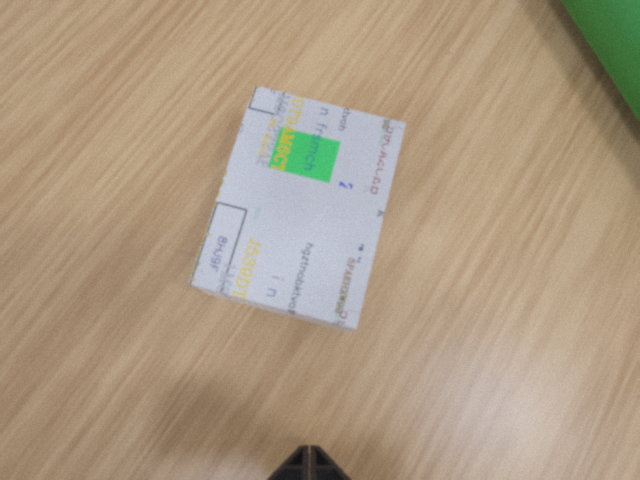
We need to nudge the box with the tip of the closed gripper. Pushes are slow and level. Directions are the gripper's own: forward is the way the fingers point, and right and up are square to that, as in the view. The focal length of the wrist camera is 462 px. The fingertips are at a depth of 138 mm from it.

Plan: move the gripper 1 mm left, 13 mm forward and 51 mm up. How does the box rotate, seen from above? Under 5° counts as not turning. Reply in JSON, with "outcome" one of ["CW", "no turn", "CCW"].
{"outcome": "no turn"}

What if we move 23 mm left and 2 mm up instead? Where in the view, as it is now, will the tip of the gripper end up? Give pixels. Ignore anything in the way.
[230, 450]
